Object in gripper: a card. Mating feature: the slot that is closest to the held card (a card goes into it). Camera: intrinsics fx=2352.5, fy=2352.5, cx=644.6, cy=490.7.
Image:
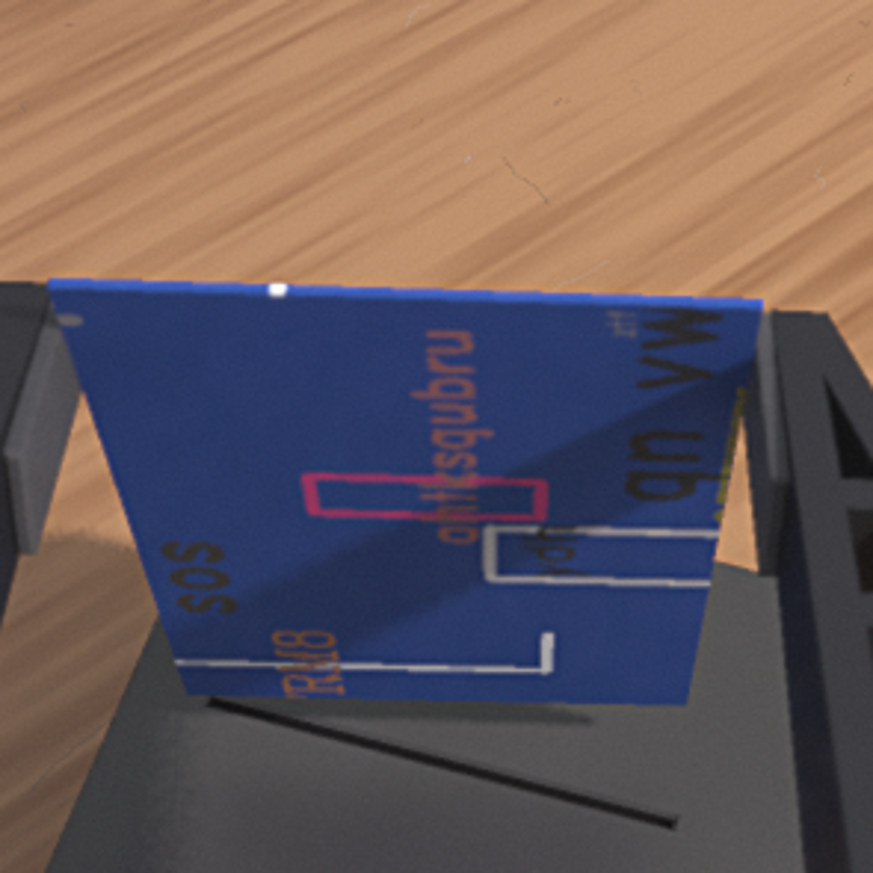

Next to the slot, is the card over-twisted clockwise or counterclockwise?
counterclockwise

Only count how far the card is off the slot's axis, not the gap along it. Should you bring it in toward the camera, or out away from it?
In toward the camera

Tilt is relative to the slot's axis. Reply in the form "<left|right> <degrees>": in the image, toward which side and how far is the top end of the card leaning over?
left 2

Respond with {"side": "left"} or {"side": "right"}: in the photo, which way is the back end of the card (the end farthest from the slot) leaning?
{"side": "left"}

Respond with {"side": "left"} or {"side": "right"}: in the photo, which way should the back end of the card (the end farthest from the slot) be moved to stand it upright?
{"side": "right"}

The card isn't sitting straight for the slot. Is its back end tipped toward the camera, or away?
Toward

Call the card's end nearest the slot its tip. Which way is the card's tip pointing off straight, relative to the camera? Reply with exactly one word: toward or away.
away
